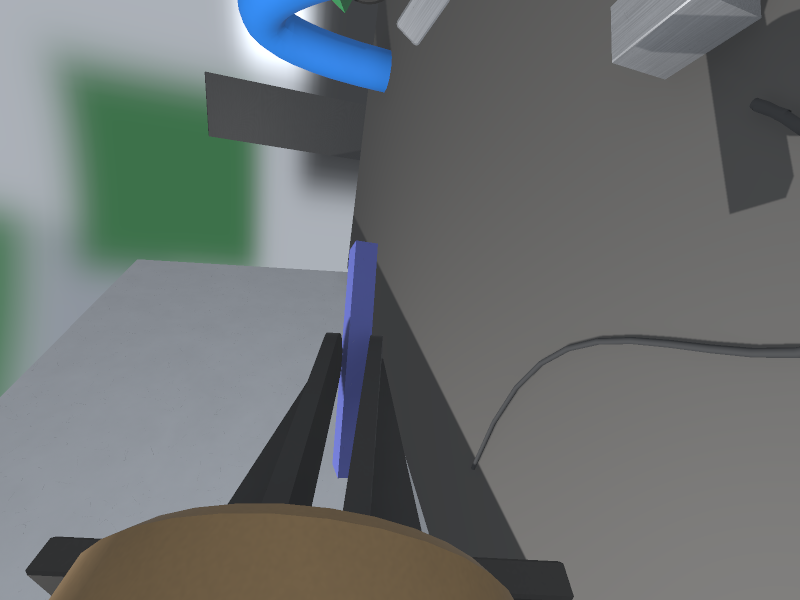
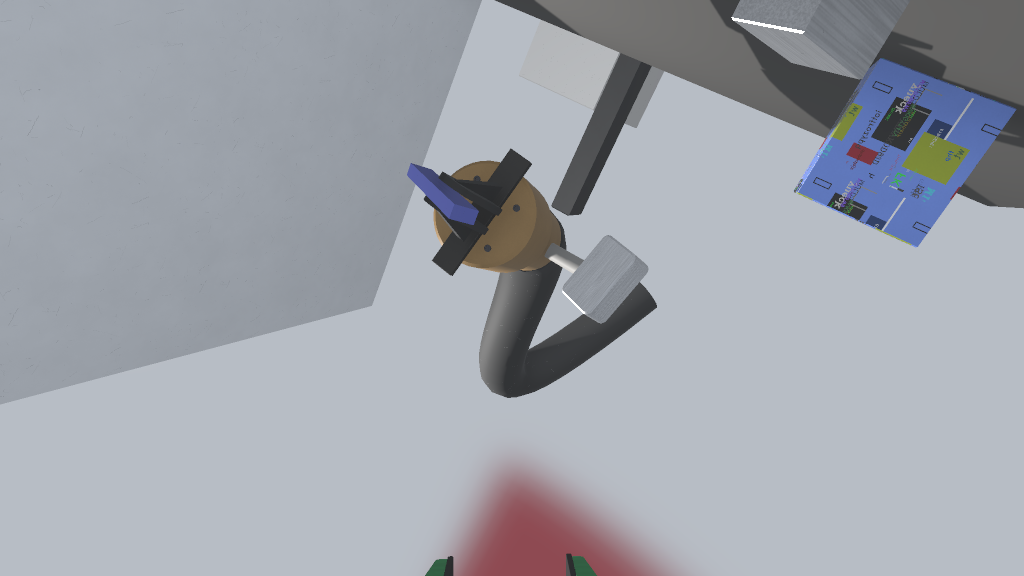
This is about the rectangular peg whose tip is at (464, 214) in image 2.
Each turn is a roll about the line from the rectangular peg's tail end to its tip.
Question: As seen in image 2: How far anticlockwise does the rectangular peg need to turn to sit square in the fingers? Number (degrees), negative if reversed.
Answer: -16

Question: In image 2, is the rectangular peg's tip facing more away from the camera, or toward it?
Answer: Toward

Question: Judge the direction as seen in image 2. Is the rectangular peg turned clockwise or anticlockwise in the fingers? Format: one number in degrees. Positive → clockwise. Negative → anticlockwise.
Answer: -16

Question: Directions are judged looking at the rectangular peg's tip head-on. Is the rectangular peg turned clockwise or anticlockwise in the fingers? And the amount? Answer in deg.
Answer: Anticlockwise, 16°
